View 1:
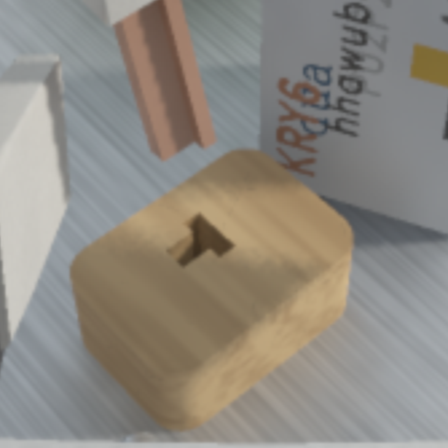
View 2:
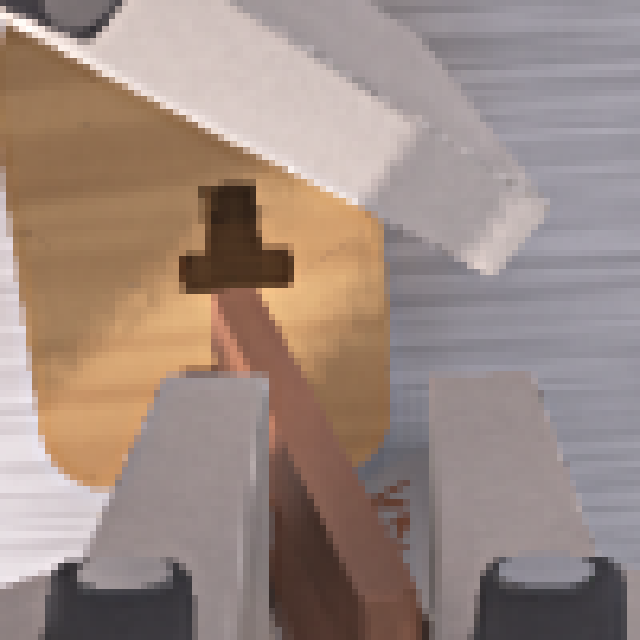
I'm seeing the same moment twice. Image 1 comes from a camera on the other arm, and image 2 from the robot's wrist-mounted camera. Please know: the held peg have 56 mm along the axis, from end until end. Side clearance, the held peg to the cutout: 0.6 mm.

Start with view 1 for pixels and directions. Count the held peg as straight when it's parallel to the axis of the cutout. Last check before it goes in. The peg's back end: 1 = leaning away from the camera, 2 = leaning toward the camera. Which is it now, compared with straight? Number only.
1
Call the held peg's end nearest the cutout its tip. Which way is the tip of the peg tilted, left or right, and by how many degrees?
Right, 9 degrees
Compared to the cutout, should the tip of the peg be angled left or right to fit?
Left.
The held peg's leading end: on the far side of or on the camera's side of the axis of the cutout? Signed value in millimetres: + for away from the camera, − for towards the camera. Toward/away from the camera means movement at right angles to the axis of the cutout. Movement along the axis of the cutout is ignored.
0.5
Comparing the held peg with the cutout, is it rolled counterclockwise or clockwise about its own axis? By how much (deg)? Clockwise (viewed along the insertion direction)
Clockwise, 4°
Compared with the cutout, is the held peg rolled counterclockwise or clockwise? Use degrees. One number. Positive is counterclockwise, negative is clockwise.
-4
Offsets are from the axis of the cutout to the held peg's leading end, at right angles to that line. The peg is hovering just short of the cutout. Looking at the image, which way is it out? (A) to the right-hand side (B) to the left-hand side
B
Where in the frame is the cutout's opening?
(195, 244)
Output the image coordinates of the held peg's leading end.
(179, 144)
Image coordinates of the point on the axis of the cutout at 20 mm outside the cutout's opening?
(191, 163)
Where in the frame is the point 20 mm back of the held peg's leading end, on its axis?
(149, 36)
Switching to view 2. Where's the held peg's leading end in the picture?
(234, 340)
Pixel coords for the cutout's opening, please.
(232, 237)
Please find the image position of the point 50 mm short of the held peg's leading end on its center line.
(370, 620)
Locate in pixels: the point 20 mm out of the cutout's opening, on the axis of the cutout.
(220, 334)
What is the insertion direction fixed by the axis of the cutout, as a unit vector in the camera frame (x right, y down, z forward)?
[0.02, -0.44, 0.90]
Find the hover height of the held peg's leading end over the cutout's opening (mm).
23.9 mm
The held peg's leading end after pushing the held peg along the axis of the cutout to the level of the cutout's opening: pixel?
(248, 224)
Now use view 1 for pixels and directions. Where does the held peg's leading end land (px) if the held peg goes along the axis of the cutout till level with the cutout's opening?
(185, 242)
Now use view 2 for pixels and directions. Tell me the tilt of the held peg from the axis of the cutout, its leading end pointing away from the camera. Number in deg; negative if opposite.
5
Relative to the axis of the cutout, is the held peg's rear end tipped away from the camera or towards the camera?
Towards
